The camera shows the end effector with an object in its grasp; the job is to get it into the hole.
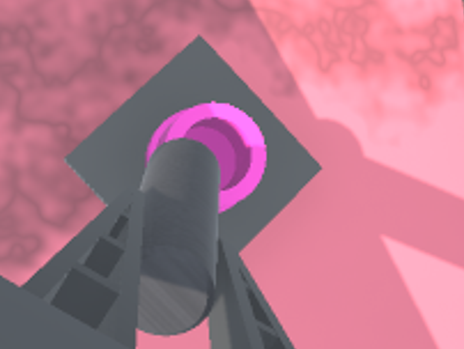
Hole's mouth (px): (216, 154)
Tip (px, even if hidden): (183, 171)
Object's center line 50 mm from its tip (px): (169, 251)
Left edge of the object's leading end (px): (152, 168)
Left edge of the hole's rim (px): (179, 153)
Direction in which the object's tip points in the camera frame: [0.07, -0.36, 0.93]
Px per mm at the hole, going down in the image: 3.4
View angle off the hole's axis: 15 degrees
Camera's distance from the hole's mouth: 22.4 cm

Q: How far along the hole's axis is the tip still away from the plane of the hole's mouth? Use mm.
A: Hard to tell at this size: about 0 to 14 mm. A closer look would help.
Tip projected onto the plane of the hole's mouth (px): (176, 174)

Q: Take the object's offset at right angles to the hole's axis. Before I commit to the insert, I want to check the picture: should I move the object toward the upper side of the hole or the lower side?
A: Move it toward the upper side in the picture.

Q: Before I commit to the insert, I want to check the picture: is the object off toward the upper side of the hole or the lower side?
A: It's off toward the lower side in the picture.

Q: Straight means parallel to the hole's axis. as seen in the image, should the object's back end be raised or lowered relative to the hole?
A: it should be raised.

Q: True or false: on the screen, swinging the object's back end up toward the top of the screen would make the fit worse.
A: False
